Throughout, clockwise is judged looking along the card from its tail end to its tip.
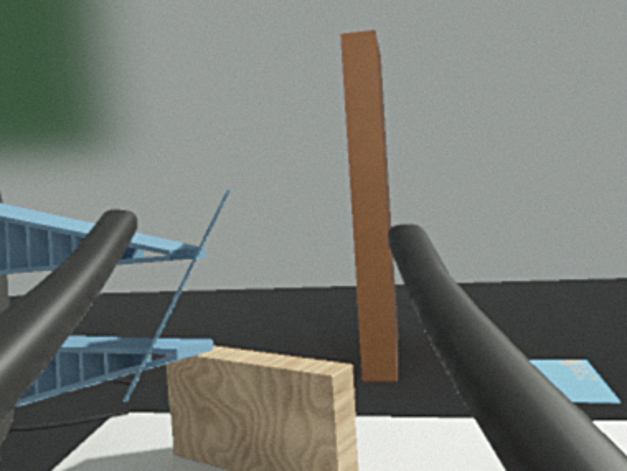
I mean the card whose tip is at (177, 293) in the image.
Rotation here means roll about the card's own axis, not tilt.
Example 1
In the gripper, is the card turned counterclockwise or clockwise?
Counterclockwise
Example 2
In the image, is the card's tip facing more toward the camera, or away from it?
Toward
